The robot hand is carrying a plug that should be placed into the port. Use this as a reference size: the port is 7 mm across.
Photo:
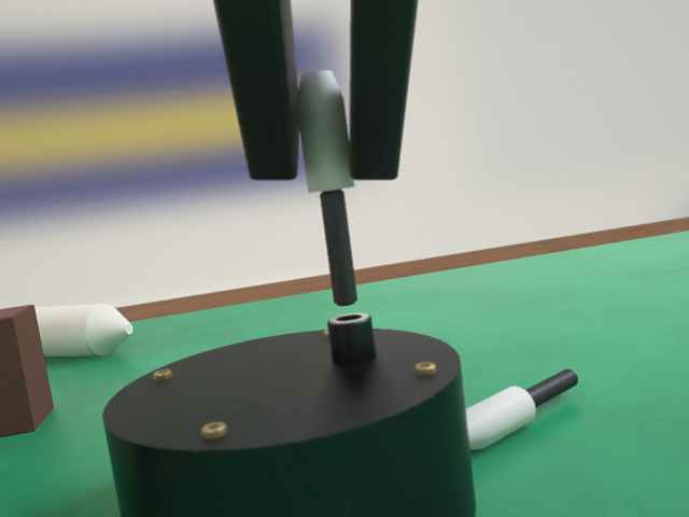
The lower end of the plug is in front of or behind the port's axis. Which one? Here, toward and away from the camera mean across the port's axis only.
Behind
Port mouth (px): (349, 318)
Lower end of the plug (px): (346, 304)
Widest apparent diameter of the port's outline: 27 px
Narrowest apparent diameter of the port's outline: 6 px
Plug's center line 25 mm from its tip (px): (333, 209)
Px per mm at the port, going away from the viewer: 0.9
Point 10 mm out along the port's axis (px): (344, 280)
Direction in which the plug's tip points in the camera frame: [0.13, 0.98, 0.13]
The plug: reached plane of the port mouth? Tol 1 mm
No
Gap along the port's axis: 3.2 mm
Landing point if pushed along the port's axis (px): (347, 316)
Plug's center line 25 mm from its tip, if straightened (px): (333, 209)
